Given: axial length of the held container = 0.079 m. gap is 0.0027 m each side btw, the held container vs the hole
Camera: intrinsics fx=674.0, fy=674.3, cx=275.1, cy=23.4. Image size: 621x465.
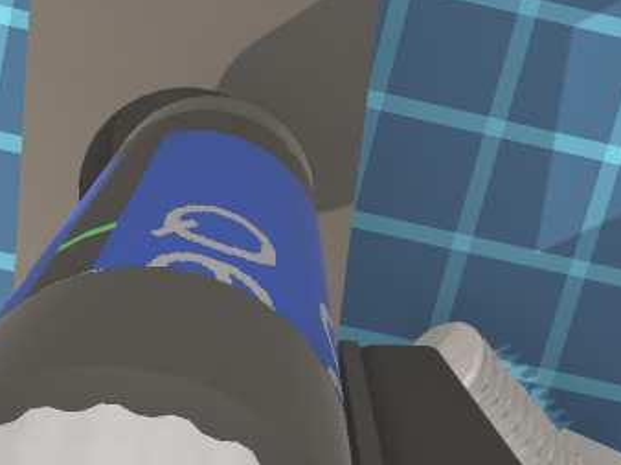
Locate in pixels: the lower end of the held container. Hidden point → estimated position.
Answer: x=213, y=189

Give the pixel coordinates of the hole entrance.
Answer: x=187, y=194

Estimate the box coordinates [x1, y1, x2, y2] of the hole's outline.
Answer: [78, 87, 297, 296]

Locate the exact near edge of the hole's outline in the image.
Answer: x=215, y=91

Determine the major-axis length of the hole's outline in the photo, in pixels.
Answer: 219

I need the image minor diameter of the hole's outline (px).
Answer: 207

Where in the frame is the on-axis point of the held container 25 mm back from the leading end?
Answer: x=192, y=270

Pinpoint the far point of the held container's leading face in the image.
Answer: x=191, y=267

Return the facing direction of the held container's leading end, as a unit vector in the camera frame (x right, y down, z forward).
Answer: [0.00, -0.13, 0.99]

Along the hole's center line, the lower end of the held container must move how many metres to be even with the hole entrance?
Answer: 0.0065 m

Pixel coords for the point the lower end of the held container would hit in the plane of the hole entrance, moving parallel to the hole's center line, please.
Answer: x=216, y=174

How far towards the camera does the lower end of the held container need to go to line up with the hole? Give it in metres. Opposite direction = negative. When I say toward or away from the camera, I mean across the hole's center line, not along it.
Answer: -0.0045

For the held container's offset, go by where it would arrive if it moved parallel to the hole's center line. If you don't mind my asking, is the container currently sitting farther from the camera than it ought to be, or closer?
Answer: closer

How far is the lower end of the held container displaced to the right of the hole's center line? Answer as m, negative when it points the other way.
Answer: 0.0037

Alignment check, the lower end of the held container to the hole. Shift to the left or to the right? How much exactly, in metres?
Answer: 0.0037 m left

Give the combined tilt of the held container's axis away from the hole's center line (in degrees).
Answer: 1
